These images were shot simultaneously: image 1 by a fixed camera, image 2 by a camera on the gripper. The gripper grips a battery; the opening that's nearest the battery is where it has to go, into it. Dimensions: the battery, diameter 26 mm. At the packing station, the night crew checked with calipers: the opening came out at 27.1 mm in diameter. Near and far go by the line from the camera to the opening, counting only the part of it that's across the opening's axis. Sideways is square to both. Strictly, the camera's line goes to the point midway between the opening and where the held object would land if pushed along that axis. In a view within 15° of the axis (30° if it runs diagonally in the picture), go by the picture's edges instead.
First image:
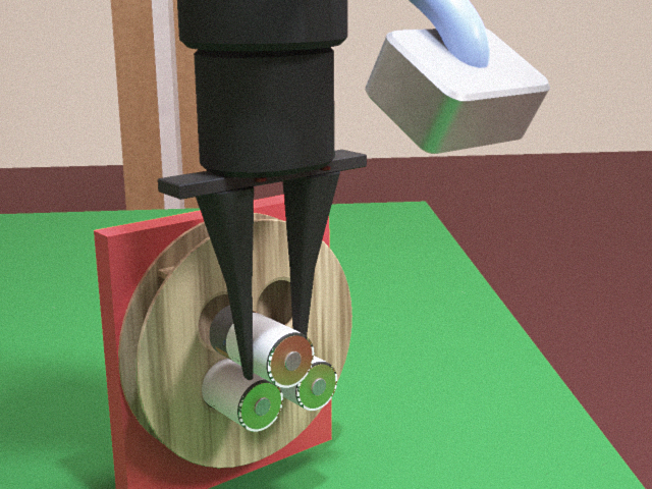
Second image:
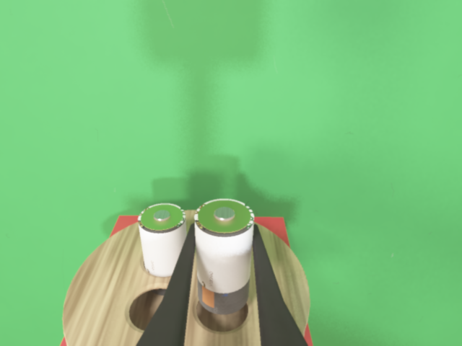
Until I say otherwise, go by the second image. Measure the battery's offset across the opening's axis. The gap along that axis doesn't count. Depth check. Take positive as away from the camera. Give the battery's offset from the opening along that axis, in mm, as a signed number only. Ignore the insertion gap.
+1.9

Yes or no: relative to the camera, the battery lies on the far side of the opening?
Yes

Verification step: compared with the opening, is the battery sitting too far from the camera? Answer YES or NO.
YES
